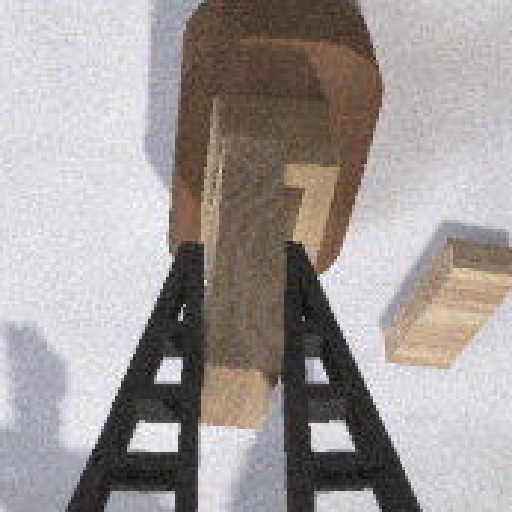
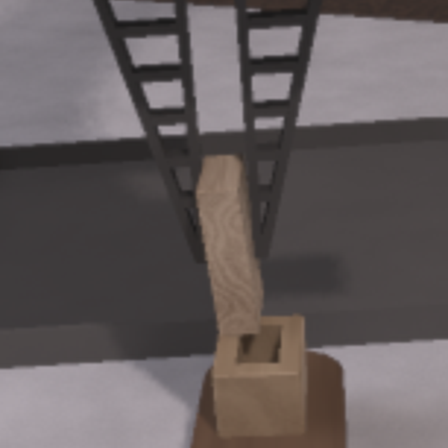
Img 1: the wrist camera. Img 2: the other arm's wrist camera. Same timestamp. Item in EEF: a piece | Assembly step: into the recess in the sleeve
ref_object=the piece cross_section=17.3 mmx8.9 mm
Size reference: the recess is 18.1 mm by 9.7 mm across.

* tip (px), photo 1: (247, 175)
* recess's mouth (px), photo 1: (266, 225)
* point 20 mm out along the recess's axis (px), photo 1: (270, 324)
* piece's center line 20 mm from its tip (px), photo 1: (241, 286)
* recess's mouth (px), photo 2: (259, 343)
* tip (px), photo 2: (242, 315)
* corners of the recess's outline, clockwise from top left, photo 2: (240, 326), (282, 324), (279, 362), (235, 364)
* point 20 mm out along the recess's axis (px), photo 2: (252, 263)
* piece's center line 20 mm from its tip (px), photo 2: (230, 241)
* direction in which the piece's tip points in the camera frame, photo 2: [0.11, 0.83, 0.55]
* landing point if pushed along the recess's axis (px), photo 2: (242, 320)
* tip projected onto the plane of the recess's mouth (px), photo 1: (247, 169)

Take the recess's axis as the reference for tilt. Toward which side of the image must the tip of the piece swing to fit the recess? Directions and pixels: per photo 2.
Left

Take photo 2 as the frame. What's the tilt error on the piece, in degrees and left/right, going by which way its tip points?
3° right

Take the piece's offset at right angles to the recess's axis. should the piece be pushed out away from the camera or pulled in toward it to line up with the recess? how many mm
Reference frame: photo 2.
pulled in toward the camera, 12 mm

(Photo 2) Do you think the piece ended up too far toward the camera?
No

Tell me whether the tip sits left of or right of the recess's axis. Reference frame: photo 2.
left

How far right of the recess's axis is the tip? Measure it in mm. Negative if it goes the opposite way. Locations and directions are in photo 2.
-3

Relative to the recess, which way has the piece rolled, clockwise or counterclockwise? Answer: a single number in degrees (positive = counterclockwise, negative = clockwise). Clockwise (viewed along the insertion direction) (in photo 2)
-1

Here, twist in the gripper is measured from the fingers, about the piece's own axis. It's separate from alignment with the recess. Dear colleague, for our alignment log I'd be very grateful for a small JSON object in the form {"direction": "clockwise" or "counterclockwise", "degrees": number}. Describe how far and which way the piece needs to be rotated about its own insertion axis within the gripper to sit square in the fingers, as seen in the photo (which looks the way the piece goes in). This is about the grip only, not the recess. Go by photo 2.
{"direction": "counterclockwise", "degrees": 6}

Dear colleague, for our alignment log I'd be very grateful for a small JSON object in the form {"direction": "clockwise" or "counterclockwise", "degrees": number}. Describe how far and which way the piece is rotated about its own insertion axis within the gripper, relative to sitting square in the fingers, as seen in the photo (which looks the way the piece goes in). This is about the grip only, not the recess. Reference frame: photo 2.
{"direction": "clockwise", "degrees": 6}

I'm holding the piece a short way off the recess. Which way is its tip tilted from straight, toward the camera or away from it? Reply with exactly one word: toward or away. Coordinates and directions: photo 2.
away

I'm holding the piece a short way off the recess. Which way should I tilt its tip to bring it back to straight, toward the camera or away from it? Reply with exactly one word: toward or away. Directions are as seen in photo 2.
toward
